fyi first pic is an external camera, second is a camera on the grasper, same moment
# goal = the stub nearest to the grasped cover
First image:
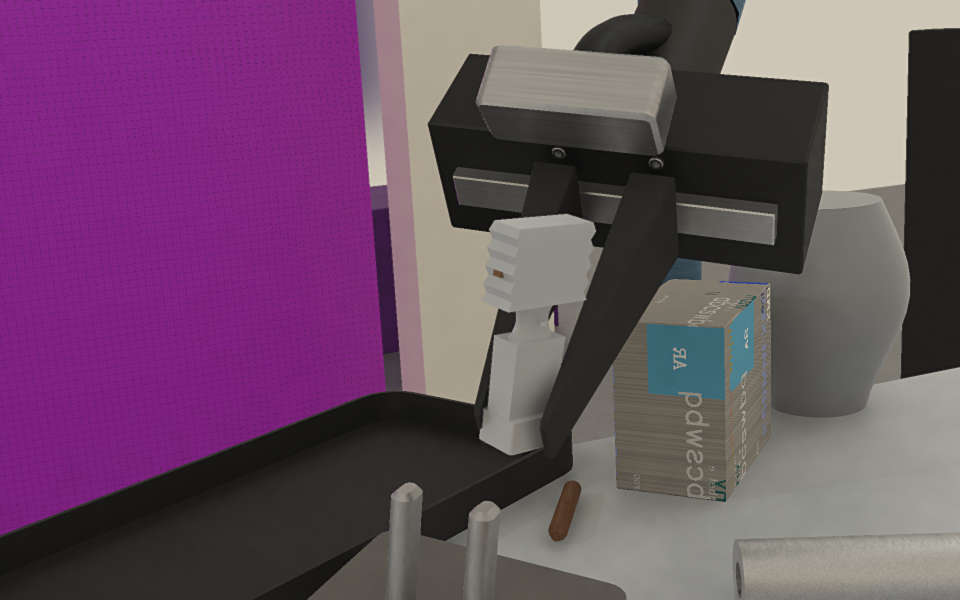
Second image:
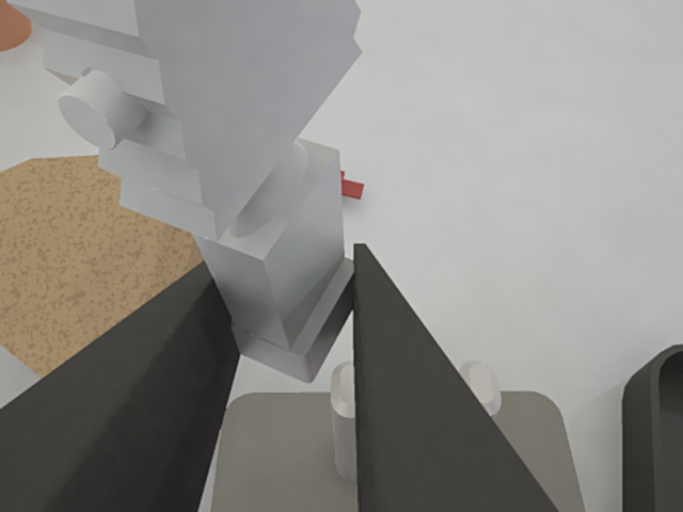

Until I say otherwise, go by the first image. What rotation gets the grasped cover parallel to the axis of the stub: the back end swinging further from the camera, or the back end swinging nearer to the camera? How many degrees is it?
0°

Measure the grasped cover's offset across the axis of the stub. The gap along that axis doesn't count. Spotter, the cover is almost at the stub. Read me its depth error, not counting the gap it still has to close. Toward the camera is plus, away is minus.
+3.3 mm

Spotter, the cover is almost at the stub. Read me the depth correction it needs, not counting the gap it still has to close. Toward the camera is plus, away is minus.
-3.3 mm

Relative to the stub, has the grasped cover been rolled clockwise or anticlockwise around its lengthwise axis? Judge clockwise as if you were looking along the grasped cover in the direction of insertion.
clockwise

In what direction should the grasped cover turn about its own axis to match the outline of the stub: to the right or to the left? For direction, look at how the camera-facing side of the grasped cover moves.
right

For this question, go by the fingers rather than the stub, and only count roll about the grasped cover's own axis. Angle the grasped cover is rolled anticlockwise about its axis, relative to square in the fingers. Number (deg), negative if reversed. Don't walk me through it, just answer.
-26

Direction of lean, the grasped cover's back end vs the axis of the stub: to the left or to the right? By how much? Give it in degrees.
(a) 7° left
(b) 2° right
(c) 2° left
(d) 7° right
b

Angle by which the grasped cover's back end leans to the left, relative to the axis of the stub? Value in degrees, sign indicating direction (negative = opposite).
-2

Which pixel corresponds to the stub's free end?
(485, 506)

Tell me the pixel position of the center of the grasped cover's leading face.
(516, 441)

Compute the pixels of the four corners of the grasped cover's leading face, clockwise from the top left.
(477, 438), (522, 427), (555, 444), (510, 456)

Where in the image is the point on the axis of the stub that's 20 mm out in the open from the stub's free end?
(489, 446)

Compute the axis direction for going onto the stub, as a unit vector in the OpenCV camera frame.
[-0.07, 0.96, 0.27]

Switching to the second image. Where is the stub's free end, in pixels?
(350, 384)

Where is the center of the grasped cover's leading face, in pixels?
(300, 323)

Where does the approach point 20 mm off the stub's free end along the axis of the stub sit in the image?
(350, 336)

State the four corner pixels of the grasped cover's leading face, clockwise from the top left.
(290, 268), (361, 295), (311, 386), (235, 352)

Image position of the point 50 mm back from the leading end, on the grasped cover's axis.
(243, 75)

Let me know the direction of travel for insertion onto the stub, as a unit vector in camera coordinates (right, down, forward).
[0.02, 0.60, 0.80]

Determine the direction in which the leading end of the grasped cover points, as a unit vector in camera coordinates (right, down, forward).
[0.06, 0.60, 0.80]

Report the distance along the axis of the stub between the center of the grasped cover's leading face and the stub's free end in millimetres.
23.6 mm

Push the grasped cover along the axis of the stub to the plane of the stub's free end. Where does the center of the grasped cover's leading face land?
(308, 382)

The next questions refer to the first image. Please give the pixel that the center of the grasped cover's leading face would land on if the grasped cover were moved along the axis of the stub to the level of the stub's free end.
(510, 513)
